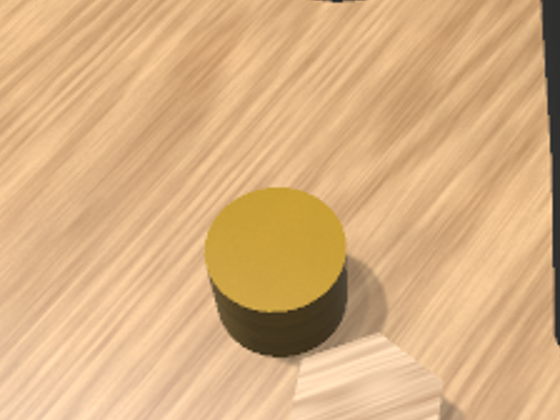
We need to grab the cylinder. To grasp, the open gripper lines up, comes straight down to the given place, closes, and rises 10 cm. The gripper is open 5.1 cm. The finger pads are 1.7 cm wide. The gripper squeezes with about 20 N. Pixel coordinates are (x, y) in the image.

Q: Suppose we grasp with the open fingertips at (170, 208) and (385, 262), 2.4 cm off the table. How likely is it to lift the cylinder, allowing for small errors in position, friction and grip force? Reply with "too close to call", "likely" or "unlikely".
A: too close to call
